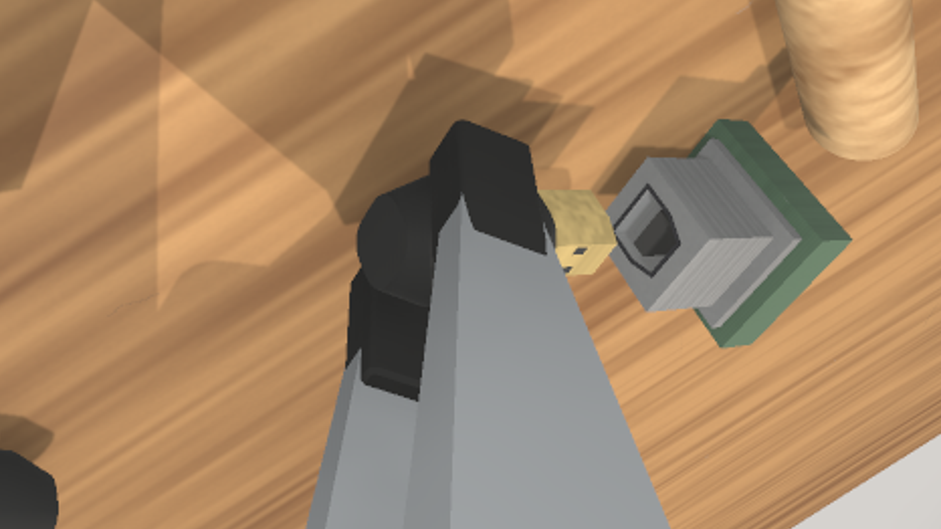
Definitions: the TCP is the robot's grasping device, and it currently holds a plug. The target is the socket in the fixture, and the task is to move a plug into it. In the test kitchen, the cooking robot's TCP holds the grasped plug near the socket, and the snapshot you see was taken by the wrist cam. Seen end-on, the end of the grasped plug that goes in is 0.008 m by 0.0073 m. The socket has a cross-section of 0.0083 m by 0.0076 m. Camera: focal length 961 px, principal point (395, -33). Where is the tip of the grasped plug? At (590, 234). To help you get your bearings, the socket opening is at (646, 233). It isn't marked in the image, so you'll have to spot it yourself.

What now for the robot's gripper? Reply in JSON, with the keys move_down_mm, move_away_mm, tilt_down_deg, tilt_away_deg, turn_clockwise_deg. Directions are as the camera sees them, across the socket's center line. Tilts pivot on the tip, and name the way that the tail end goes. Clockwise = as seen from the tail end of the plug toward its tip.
{"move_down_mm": 0.1, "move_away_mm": 0.1, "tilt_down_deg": 0, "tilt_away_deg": 0, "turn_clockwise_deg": 0}
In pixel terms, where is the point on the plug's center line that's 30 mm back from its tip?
(390, 241)
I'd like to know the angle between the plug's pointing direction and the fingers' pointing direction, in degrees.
65°
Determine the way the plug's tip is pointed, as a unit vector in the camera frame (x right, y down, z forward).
[0.82, 0.13, 0.56]
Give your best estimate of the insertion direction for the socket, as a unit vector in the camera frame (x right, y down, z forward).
[0.82, 0.13, 0.56]
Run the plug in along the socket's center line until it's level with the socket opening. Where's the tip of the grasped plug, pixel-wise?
(647, 233)
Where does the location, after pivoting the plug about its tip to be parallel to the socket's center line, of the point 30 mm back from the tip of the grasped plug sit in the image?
(390, 240)
